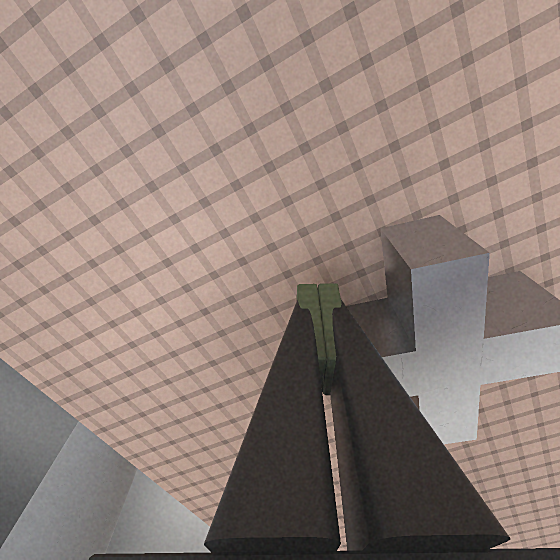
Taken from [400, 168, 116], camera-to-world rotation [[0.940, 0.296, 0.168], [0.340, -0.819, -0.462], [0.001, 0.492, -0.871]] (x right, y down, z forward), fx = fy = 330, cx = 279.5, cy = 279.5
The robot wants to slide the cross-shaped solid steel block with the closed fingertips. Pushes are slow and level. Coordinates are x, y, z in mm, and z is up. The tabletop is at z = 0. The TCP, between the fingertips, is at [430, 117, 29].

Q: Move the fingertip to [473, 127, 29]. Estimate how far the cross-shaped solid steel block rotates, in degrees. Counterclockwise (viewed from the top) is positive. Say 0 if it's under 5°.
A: -20

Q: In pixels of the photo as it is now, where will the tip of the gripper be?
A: [448, 316]

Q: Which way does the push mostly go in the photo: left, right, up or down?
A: right

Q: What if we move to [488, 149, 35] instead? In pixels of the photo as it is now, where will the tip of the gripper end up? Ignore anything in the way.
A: [547, 287]

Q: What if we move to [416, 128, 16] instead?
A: [284, 245]
